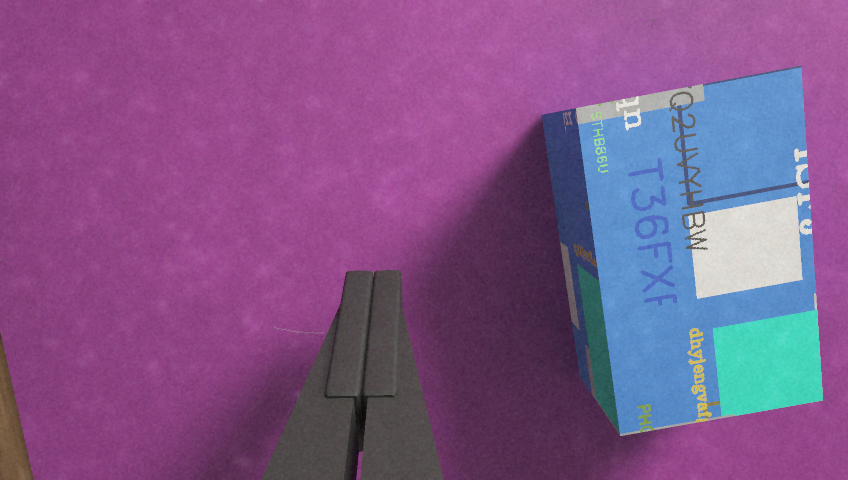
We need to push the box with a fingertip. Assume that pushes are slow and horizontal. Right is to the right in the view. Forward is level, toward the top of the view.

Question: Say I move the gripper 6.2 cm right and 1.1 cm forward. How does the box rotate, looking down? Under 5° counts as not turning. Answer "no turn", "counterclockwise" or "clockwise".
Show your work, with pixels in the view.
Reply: The push goes from [375, 297] to [660, 247].
In the view, it goes mostly right.
The center of mass is at [671, 247].
The push's line passes through the center of mass.
Pushing right, through the center of mass, slides it with almost no turn.
Answer: no turn

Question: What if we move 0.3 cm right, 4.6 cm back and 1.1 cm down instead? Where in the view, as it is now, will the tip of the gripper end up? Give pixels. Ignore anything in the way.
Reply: [392, 460]

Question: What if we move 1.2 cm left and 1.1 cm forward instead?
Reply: [319, 250]

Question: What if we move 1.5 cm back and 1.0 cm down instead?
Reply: [379, 345]

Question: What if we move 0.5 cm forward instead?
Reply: [374, 275]

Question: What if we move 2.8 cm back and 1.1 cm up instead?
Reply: [373, 438]
